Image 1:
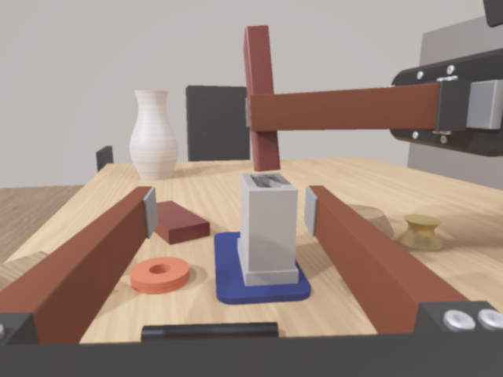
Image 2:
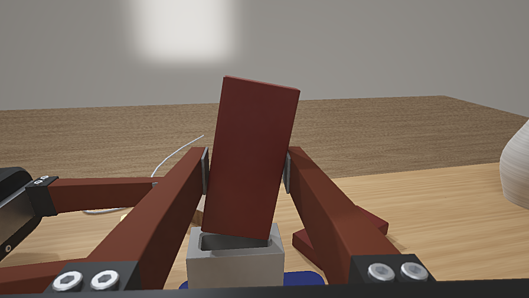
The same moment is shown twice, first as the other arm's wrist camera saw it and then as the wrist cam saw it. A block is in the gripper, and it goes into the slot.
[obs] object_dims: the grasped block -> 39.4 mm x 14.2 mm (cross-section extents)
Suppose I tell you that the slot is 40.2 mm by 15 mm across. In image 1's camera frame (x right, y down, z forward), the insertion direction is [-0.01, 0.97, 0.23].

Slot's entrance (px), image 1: (266, 180)
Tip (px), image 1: (266, 170)
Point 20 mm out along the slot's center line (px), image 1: (266, 150)
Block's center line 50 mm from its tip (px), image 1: (259, 95)
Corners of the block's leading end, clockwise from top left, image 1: (254, 171), (272, 169), (280, 170), (258, 172)
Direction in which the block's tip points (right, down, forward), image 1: [0.09, 0.99, 0.06]
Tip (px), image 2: (235, 229)
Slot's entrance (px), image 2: (235, 239)
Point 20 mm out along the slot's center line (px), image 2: (234, 210)
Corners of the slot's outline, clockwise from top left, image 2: (202, 233), (267, 229), (270, 245), (200, 249)
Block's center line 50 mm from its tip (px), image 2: (249, 149)
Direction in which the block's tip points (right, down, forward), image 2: [-0.18, 0.95, 0.26]
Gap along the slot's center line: 6 mm
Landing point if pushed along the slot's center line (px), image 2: (235, 239)
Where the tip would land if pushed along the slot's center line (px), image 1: (266, 180)
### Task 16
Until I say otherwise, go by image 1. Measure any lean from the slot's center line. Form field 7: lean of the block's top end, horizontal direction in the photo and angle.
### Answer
Left, 6°
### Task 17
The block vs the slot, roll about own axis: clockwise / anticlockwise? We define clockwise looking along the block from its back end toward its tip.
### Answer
Clockwise
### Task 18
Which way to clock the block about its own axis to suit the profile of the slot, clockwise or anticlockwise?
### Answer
Anticlockwise
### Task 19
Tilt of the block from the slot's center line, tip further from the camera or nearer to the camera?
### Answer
Nearer
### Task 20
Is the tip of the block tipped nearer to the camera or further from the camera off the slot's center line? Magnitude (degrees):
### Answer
Nearer, 9°
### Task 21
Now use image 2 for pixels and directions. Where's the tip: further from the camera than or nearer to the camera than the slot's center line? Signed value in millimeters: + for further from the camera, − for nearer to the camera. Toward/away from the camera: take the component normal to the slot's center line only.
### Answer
0
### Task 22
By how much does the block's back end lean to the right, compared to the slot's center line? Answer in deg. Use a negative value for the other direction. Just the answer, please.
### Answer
10
